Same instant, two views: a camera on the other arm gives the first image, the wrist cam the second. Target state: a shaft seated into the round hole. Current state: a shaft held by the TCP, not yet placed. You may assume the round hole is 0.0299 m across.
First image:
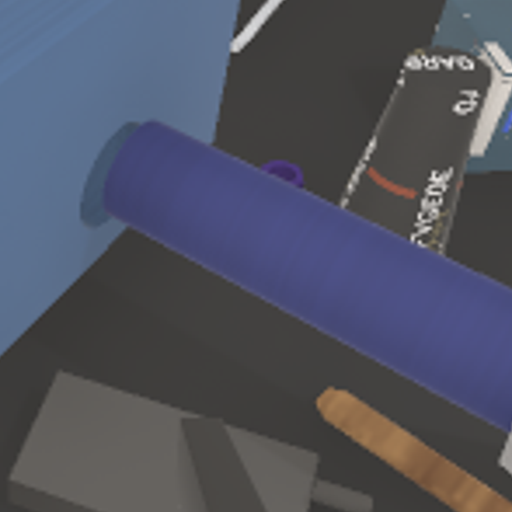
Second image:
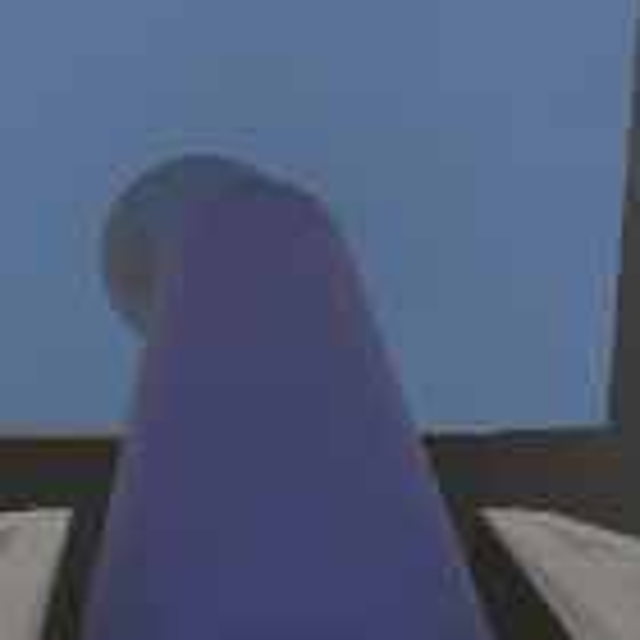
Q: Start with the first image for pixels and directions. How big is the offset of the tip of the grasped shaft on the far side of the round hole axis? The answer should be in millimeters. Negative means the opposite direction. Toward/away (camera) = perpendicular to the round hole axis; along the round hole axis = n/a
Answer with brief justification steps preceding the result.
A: The first image: tip at [133, 168], round hole at [113, 175]
The second image: tip at [256, 272], round hole at [202, 257]
Let g be the gap along the axis, d the offset away from the first image's camera, and s the offset downward in the first image
s ≈ -3.9 mm
In the first image it looks 3.9 mm out along the axis: 0.93 g + 0.37 d = 3.9
In the second image it looks 7.5 mm across the axis (right is positive): 0.65 d - 0.76 s = 7.5
Solving: g = 1.4 mm, d = 7.0 mm
So: 7.0

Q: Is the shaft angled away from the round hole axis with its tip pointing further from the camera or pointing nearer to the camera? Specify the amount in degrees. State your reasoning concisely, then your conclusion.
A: If it were straight, the shaft would be seen about 69° from end-on
It's seen about 67° from end-on
Its rear end leans 69 - 67 = 2° nearer to the camera, so its tip points further from the camera
So: 2° further

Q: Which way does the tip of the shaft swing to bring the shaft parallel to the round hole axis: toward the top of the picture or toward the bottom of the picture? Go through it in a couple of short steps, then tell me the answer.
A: Tip at [133, 168]
50 mm back along its center line: [309, 257]
If it were straight, that would be at [313, 252]
The difference has a component of 7.0 px toward the bottom of the picture
At about 4.26 px/mm, that's 7.0 / 4.26 = 1.6 mm
Its rear end leans asin(1.6 / 50) = 2° that way, so its tip points toward the top of the picture
So: down

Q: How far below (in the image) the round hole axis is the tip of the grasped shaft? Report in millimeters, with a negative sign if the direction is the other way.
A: -3.9
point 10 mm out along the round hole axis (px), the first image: [147, 191]
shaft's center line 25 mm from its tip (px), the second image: [259, 321]
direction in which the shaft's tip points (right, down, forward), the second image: [0.03, -0.25, 0.97]
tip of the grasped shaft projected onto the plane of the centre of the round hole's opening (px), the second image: [255, 270]
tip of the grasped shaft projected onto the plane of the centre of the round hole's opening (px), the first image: [129, 166]

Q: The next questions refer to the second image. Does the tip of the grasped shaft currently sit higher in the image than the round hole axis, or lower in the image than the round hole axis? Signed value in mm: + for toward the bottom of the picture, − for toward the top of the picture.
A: 1.9
